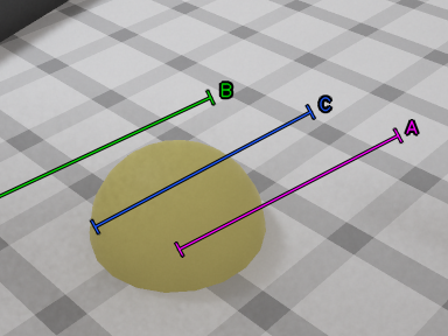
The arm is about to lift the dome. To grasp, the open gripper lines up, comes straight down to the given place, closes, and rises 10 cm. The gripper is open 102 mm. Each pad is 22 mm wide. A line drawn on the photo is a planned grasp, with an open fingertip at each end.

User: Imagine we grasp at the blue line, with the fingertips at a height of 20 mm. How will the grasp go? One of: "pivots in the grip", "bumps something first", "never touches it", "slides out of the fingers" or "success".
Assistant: slides out of the fingers
